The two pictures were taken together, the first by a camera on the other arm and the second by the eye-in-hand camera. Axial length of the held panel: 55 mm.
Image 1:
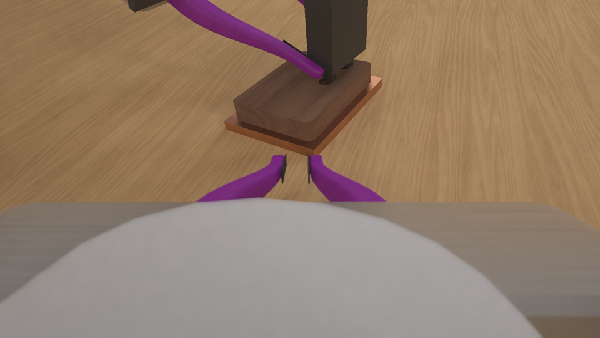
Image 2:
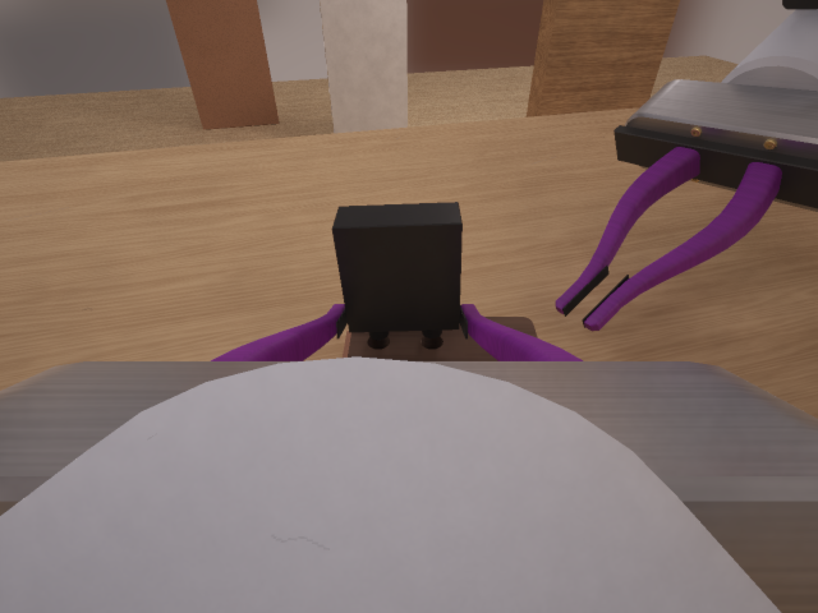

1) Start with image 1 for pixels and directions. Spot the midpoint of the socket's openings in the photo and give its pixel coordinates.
(334, 73)
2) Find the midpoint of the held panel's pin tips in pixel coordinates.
(338, 72)
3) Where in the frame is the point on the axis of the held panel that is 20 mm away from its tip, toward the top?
(338, 41)
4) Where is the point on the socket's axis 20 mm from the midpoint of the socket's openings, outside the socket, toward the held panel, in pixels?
(333, 44)
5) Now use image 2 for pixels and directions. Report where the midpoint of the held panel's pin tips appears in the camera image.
(405, 333)
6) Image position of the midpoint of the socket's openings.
(405, 341)
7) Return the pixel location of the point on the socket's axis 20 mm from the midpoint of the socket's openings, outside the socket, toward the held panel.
(404, 304)
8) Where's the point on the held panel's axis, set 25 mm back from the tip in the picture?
(402, 285)
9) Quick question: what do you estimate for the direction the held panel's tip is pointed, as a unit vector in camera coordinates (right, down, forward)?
[0.04, 0.78, 0.62]
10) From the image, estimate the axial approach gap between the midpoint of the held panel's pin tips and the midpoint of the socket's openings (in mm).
1.7
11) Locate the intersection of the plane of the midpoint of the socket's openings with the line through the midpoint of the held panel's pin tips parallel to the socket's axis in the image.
(405, 336)
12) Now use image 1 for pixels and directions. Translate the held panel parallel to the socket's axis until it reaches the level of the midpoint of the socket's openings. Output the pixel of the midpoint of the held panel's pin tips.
(338, 74)
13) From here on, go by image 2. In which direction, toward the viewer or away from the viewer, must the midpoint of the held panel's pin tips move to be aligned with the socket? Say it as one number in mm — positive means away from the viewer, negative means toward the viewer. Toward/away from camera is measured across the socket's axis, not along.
-3.0
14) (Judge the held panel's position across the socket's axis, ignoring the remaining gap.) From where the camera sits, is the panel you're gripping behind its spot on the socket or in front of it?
Behind
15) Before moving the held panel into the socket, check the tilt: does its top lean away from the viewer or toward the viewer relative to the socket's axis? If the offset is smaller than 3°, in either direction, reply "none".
none
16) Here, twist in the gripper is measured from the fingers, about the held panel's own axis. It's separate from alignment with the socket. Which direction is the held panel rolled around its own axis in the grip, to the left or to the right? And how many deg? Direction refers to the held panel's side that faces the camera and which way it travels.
0°
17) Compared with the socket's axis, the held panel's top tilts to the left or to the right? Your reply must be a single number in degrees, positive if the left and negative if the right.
2
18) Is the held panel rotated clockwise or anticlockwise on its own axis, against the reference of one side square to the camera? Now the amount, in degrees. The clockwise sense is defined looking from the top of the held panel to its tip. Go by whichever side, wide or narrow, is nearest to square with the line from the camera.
3° clockwise
